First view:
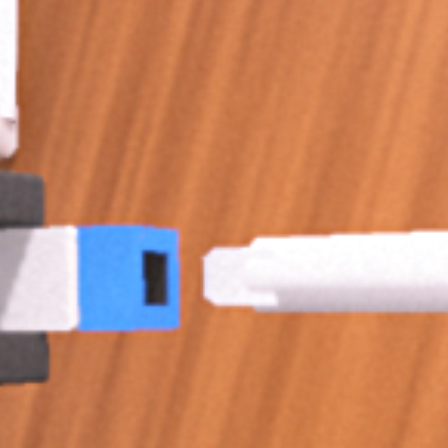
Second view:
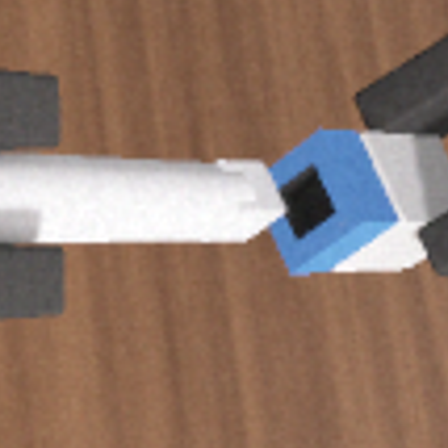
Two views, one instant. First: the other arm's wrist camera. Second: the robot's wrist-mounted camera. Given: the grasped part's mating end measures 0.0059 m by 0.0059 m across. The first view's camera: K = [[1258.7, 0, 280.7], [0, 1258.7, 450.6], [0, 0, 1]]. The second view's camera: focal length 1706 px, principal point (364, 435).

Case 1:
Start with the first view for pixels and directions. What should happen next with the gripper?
It's lined up and straight, so push it straight in.
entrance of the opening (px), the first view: (155, 278)
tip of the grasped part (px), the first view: (211, 277)
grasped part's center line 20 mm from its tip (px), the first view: (385, 274)
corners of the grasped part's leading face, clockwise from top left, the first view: (203, 258), (219, 259), (219, 295), (203, 295)
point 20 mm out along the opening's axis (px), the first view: (323, 275)
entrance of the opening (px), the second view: (305, 202)
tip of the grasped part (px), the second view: (265, 201)
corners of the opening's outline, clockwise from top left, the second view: (274, 191), (313, 162), (336, 212), (297, 241)
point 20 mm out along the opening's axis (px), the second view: (179, 200)
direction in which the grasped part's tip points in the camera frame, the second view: [0.57, -0.10, 0.81]
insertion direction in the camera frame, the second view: [0.58, -0.10, 0.81]
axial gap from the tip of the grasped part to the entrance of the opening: 6.9 mm
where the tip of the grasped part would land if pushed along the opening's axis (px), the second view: (305, 202)
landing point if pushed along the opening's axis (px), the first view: (155, 278)

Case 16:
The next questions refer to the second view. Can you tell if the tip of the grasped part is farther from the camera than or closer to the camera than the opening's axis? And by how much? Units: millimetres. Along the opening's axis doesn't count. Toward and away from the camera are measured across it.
closer, 0.1 mm
